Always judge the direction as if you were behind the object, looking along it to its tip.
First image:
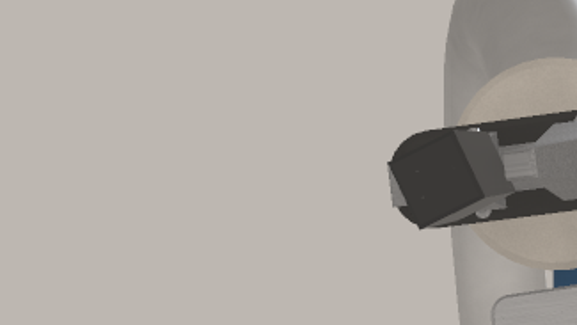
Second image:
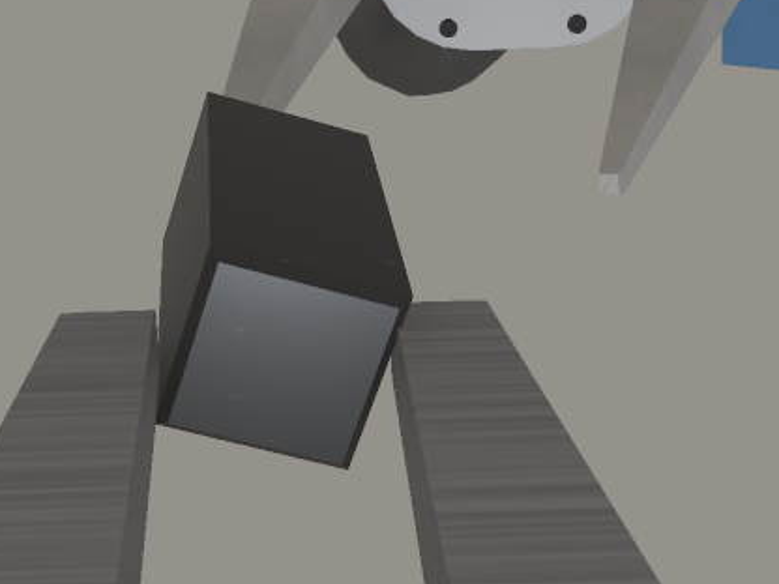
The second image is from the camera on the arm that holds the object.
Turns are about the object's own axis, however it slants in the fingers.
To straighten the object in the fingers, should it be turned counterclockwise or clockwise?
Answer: Counterclockwise

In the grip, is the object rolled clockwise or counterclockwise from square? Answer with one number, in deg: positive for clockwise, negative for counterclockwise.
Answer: 18
